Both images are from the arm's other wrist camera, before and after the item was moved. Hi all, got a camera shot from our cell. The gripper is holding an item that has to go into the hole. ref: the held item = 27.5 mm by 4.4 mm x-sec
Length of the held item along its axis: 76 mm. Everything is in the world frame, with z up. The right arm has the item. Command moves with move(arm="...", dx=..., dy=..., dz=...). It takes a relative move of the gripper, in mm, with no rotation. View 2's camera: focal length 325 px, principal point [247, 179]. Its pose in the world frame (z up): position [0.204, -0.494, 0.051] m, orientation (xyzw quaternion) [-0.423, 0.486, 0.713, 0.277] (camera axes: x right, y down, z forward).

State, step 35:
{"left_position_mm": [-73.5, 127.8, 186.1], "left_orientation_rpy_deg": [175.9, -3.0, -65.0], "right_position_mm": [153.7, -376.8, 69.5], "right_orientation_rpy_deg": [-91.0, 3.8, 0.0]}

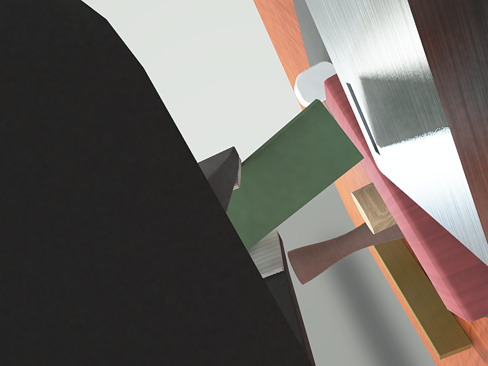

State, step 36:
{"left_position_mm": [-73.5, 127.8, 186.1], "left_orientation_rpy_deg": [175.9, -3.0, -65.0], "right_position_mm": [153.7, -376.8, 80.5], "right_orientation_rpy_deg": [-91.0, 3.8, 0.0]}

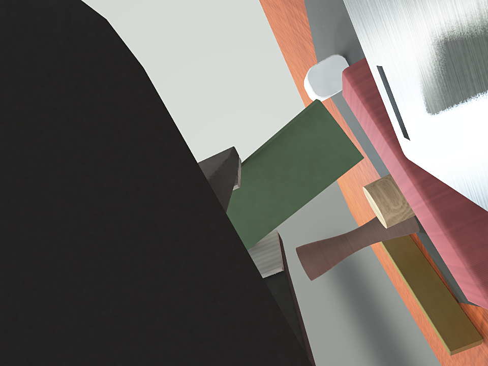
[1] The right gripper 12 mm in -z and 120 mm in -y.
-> move(arm="right", dx=0.0, dy=-120.0, dz=-12.0)
